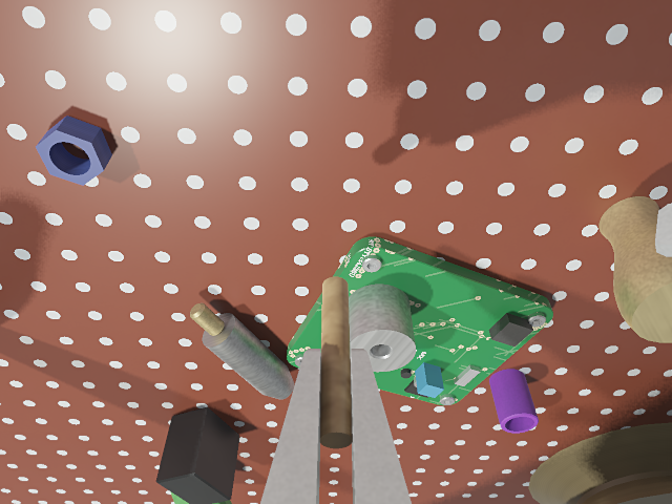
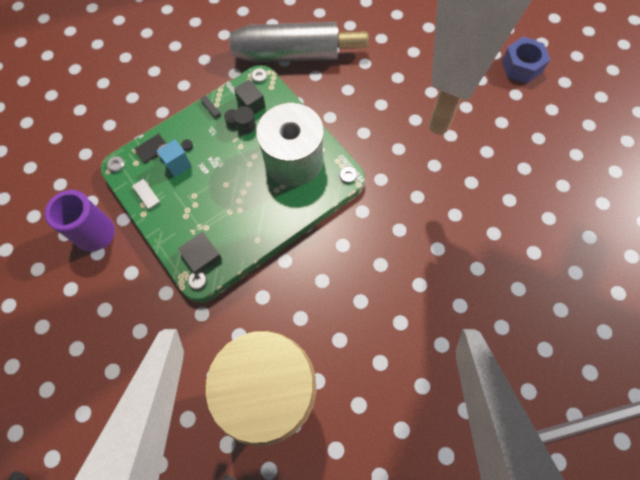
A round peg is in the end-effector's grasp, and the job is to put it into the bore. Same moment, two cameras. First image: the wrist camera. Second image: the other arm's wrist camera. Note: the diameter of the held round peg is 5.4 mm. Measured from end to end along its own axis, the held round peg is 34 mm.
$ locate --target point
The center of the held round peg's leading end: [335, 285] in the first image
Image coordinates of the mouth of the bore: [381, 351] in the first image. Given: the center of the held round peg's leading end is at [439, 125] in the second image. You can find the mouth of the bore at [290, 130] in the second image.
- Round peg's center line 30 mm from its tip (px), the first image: [336, 415]
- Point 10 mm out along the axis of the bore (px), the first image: [383, 383]
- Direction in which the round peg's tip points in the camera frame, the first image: [-0.01, -0.68, 0.73]
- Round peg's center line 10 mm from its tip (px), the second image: [447, 102]
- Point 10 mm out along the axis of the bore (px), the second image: [287, 109]
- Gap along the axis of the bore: 11.7 mm
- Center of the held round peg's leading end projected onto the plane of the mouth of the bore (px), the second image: [430, 149]
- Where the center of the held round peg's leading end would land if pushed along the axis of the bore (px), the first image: [335, 247]

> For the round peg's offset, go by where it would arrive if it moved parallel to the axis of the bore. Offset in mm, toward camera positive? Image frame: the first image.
39.3 mm

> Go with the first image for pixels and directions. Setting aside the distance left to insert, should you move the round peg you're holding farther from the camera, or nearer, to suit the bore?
Farther
